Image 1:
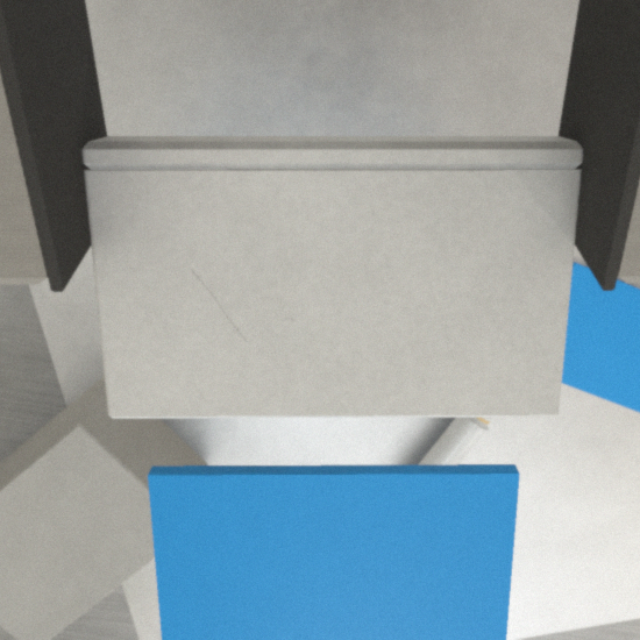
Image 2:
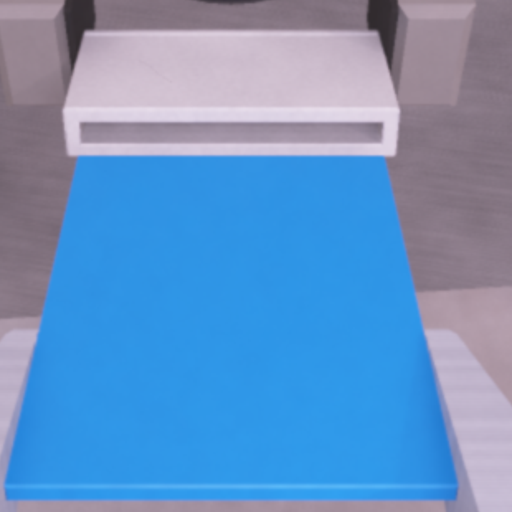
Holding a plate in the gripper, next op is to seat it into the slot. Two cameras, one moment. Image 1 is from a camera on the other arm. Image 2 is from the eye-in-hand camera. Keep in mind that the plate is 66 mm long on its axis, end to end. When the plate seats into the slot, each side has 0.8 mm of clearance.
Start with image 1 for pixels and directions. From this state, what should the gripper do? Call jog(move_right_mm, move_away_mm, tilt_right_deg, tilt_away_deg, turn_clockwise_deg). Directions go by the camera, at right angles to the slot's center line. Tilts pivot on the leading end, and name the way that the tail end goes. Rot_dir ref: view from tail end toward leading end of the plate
jog(0.0, 0.0, 0, 0, 0)
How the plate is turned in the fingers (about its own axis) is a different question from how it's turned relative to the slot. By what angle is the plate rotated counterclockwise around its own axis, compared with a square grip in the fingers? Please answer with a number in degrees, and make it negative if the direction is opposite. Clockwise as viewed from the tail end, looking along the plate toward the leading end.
0
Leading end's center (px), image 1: [334, 468]
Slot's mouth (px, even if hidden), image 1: [333, 403]
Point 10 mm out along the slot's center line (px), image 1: [334, 480]
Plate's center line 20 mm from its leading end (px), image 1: [334, 609]
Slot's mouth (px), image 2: [231, 133]
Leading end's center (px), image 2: [231, 161]
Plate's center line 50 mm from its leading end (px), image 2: [231, 389]
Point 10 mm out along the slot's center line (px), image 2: [231, 166]
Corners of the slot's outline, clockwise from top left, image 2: [78, 122], [383, 122], [381, 144], [80, 144]
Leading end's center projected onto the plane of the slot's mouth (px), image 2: [231, 133]
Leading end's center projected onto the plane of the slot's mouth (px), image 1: [333, 403]
